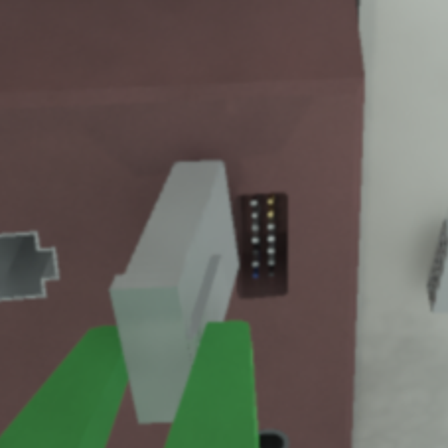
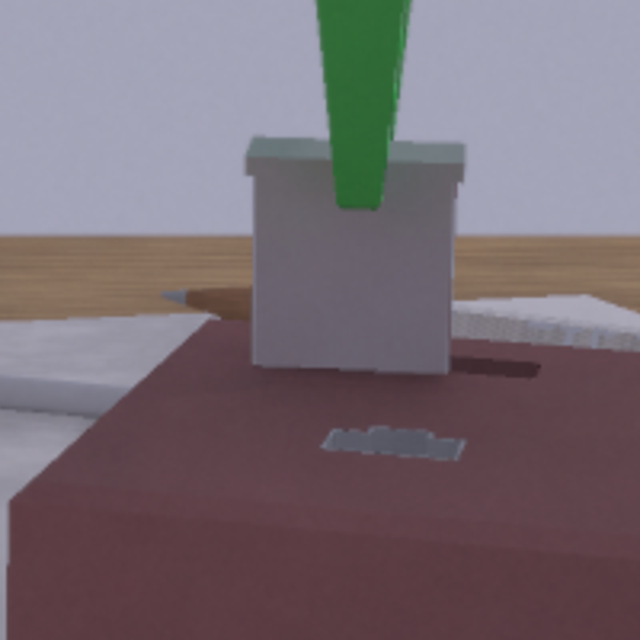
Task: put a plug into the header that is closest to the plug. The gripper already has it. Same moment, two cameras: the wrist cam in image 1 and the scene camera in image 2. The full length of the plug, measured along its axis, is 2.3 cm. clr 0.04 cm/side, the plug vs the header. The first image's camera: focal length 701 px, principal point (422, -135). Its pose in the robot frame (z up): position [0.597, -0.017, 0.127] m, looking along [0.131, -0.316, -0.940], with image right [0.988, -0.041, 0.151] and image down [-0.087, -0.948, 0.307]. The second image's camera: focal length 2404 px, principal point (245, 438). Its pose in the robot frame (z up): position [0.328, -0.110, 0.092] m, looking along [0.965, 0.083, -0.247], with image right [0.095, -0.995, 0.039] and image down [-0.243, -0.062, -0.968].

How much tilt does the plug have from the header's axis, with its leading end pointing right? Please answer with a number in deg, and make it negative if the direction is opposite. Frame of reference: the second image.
1
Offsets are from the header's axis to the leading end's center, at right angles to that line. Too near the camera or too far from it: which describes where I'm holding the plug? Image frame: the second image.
Too near the camera.
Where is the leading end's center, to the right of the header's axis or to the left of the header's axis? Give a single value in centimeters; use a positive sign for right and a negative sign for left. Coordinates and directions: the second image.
-0.93
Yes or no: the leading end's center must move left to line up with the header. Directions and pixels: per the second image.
No
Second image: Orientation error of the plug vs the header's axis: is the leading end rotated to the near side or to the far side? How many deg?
Far side, 8°
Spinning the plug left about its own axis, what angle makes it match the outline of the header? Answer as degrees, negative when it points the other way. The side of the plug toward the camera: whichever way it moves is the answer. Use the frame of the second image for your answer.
5
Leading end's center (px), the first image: (207, 215)
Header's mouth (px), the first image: (262, 247)
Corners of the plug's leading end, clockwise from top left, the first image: (173, 161), (223, 158), (239, 266), (192, 268)
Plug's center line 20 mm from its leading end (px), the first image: (164, 337)
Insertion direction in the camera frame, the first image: [-0.15, -0.31, 0.94]
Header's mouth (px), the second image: (439, 363)
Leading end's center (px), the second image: (351, 359)
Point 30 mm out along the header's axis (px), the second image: (456, 82)
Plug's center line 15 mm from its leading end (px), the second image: (355, 221)
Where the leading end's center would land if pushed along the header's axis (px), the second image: (351, 372)
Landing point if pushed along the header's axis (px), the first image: (208, 208)
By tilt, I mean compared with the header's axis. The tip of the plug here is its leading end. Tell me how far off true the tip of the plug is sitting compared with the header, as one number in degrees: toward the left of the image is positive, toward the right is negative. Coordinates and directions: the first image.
-8°
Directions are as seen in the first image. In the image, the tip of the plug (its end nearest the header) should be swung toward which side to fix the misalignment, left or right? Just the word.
left
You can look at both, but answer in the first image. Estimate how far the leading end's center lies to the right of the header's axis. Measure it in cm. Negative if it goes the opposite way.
-0.90
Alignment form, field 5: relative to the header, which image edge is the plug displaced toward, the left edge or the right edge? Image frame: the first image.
Left edge
